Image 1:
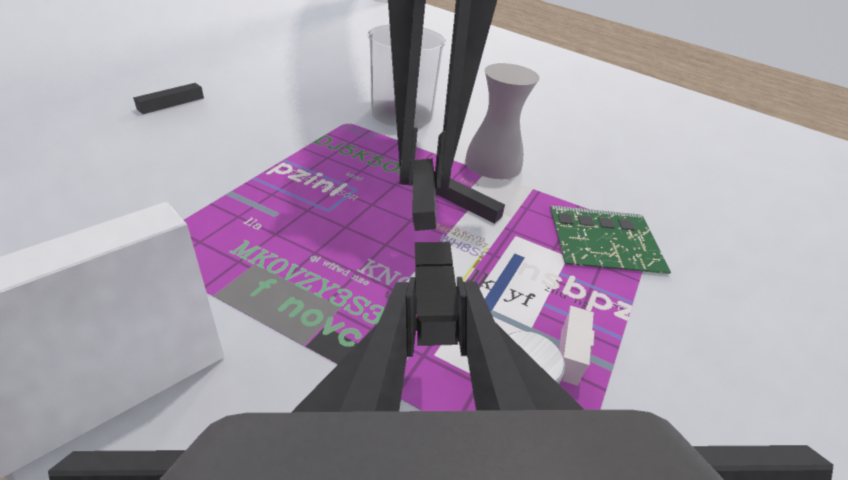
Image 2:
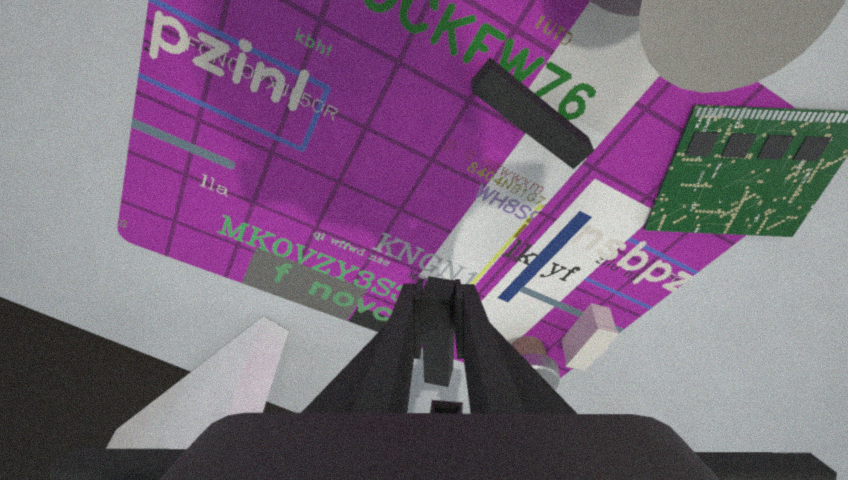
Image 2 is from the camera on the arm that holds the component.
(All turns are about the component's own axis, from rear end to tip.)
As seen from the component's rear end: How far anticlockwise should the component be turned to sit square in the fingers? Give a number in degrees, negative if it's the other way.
+13
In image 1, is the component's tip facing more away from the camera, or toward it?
Toward
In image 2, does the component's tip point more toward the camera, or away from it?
Away
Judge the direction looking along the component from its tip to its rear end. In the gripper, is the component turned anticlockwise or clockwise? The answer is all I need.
Anticlockwise
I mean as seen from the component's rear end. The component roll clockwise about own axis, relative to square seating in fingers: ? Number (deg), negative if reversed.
+13
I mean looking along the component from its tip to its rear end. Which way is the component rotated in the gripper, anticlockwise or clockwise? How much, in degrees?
Anticlockwise, 13°
